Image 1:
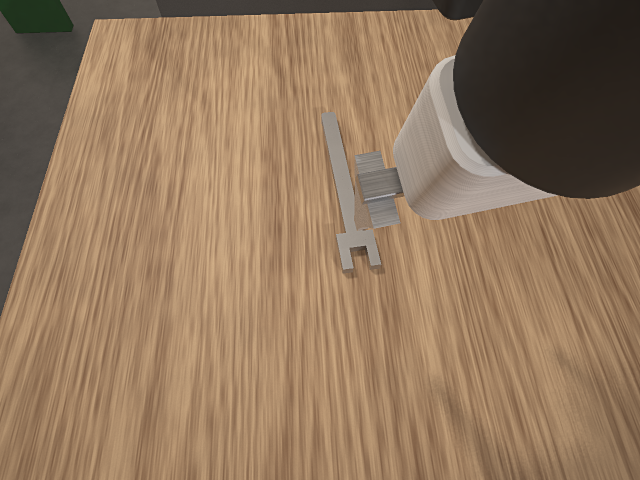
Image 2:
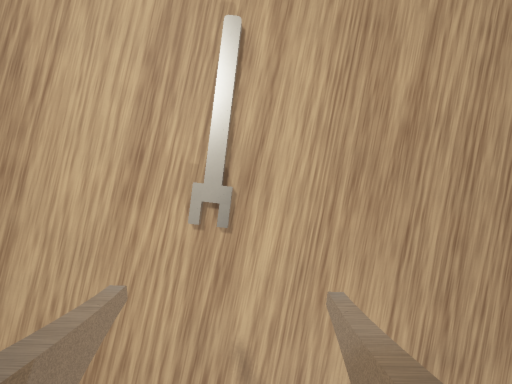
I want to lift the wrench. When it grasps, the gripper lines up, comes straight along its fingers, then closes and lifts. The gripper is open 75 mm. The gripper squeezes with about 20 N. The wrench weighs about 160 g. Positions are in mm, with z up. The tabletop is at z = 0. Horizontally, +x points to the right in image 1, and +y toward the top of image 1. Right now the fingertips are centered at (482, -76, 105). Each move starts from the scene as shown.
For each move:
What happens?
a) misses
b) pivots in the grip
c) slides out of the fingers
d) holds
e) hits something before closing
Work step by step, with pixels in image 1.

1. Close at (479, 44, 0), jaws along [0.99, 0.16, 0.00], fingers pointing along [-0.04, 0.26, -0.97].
Open fingertips: (341, 165) and (421, 155)
Their height above the table: 0 mm
Way in: a finger hits the wrench at (337, 164).
Answer: e

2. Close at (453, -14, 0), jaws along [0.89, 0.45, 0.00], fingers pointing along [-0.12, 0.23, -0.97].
Open fingertips: (316, 231) and (393, 197)
Their height above the table: 0 mm
Way in: a finger hits the table at (399, 198).
Answer: e

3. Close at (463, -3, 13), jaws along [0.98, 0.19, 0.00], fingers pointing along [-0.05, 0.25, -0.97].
Open fingertips: (324, 201) and (412, 187)
Their height above the table: 13 mm
Way in: clear.
Between the pads: nothing. They close 4 mm short of it.
Answer: a

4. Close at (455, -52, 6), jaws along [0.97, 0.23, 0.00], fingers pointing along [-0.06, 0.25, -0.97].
Open fingertips: (314, 261) and (405, 242)
Their height above the table: 6 mm
Way in: clear.
The fingers overlap it by 3 mm from their tips.
Width at the pads: 29 mm
Once gripped, the pads press on it head-on.
Weight: about 160 g
Center of mass: (344, 191)
The pads can hold that.
Answer: d

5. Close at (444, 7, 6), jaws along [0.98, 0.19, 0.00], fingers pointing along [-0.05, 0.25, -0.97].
Open fingertips: (301, 196) and (386, 183)
Their height above the table: 6 mm
Way in: clear.
The fingers overlap it by 3 mm from their tips.
Width at the pads: 13 mm
Once gripped, the pads press on it head-on.
Weight: about 160 g
Center of mass: (344, 191)
The pads can hold that.
Answer: d
